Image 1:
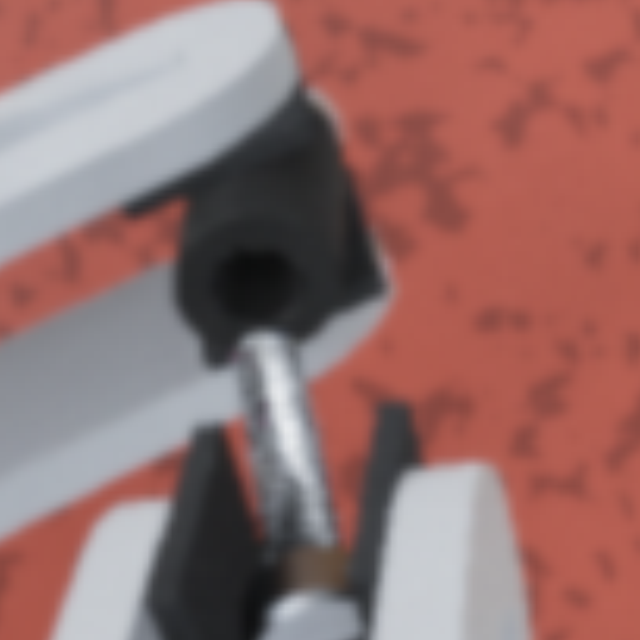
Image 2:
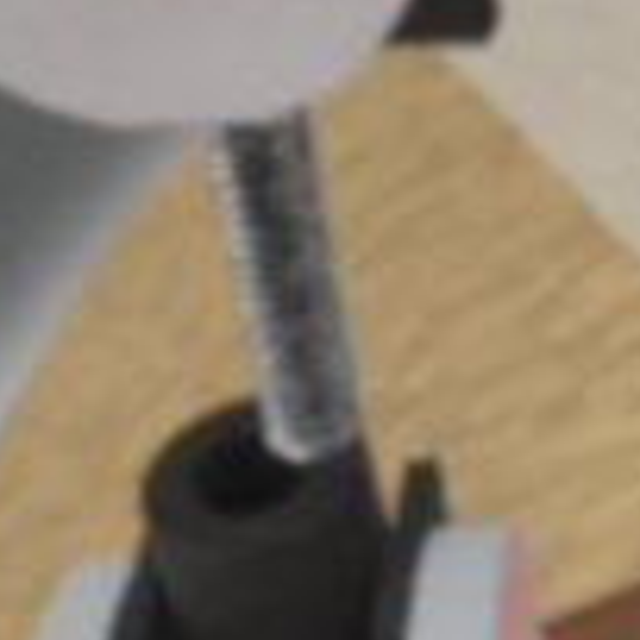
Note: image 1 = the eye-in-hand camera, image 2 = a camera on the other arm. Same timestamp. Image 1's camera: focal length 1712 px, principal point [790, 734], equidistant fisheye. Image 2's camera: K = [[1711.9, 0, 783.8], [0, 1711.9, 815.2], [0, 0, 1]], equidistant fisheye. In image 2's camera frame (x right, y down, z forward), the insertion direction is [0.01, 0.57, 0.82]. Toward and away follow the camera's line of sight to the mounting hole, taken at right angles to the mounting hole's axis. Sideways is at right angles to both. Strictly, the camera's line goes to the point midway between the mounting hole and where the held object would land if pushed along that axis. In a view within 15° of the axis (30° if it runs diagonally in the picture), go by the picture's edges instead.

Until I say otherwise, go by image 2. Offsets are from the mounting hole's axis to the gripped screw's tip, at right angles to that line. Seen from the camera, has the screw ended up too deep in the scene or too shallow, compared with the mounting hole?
Too shallow
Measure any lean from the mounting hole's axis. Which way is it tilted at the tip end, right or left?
left
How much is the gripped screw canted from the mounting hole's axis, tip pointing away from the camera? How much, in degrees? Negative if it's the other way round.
-6.8
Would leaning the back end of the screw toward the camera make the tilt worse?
No
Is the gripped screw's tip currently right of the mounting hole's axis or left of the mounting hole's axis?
right
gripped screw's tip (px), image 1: [267, 359]
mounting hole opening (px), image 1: [256, 287]
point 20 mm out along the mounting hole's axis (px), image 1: [244, 447]
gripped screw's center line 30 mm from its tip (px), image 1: [319, 616]
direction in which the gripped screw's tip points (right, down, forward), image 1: [-0.34, -0.67, 0.66]
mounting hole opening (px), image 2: [250, 467]
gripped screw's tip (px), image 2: [317, 431]
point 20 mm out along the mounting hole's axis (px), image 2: [151, 150]
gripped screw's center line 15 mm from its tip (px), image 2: [264, 164]
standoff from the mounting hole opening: 2.9 mm
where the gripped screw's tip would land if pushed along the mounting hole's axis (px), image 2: [328, 473]
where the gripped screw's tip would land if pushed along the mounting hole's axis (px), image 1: [268, 338]
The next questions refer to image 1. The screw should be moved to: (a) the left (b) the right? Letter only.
a
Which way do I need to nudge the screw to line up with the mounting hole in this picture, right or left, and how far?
Left, 1.2 mm
